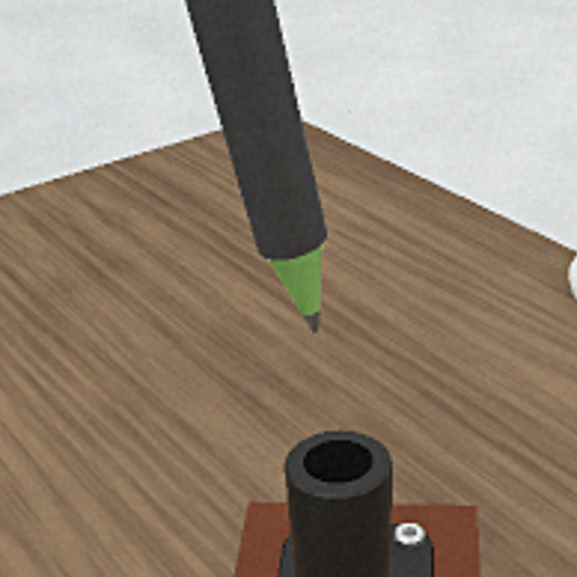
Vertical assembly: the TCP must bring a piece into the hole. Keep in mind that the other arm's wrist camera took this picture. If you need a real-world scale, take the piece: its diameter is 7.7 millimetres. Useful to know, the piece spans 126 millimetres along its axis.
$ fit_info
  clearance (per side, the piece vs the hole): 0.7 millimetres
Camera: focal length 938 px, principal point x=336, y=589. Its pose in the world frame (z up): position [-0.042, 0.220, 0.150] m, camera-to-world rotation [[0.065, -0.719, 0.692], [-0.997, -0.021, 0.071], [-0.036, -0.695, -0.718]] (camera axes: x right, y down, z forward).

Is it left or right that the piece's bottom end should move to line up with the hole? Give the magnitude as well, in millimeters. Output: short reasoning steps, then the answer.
Leading end at x=315, y=330, hole at x=338, y=461
Gap along the axis ≈ 19.6 mm
Pushed straight in, it lands at x=323, y=465
Its miss has a component of 14.8 px left
Scale that way ≈ 7.67 px/mm
Offset = 14.8 / 7.67 = 1.9 mm
Answer: Right, 1.9 mm
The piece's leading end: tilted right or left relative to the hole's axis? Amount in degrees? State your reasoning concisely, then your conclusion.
Leading end at x=315, y=330
30 mm back along its center line: x=243, y=52
If it were straight, that would be at x=298, y=39
The difference has a component of 55.4 px left
At about 10.89 px/mm, that's 55.4 / 10.89 = 5.1 mm
Its tail end leans asin(5.1 / 30) = 10° that way, so its leading end points right
Answer: Right, 10°
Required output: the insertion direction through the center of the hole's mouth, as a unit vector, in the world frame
[0.00, 0.00, -1.00]
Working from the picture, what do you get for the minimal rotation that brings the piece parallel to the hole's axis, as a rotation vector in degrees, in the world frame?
[9, 3, 0]
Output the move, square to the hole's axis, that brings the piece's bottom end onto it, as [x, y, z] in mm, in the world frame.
[0.9, -1.9, 0.0]
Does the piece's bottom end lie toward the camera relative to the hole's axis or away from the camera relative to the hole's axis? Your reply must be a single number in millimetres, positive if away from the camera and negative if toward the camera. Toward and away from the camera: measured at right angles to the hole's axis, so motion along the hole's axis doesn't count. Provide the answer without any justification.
-0.7
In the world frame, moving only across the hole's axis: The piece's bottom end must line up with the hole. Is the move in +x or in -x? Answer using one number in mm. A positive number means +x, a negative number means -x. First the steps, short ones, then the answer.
Move right ≈ 1.9 mm, along [0.10, -0.99, 0.00]
Move away from the camera ≈ 0.7 mm, along [0.99, 0.10, 0.00]
x: 1.9 × 0.1 + 0.7 × 0.99 = 0.9 mm
Answer: 0.9
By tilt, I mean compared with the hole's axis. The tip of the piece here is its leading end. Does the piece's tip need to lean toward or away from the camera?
It needs to lean toward the camera.
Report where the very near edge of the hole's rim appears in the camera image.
x=339, y=483
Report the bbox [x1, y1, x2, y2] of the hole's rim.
[303, 439, 372, 483]
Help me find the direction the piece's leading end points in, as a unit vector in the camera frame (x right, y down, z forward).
[0.20, 0.65, 0.74]
